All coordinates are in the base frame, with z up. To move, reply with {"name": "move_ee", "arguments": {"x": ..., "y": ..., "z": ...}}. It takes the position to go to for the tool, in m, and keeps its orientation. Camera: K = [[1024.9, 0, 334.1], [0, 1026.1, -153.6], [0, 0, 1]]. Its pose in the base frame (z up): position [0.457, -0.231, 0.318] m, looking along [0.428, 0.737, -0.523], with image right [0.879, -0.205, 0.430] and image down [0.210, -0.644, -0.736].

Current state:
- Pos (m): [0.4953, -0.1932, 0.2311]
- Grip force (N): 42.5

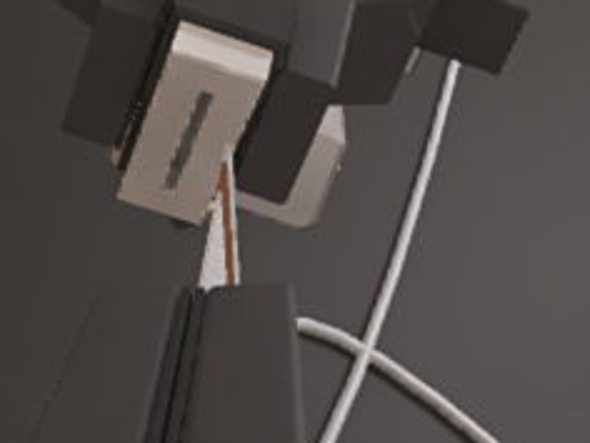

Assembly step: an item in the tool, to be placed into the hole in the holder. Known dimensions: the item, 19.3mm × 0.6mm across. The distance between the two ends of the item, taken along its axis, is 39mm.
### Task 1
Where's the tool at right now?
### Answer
[0.4953, -0.1932, 0.2311]
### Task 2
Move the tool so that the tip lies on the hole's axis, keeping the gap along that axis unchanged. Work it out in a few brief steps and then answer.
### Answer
Now at [0.4953, -0.1932, 0.2311]
Move by [-0.0064, 0.0025, -0.0051]
x: 0.4953 - 0.0064 = 0.4889
y: -0.1932 + 0.0025 = -0.1907
z: 0.2311 - 0.0051 = 0.2260
Answer: {"name": "move_ee", "arguments": {"x": 0.4889, "y": -0.1907, "z": 0.2260}}
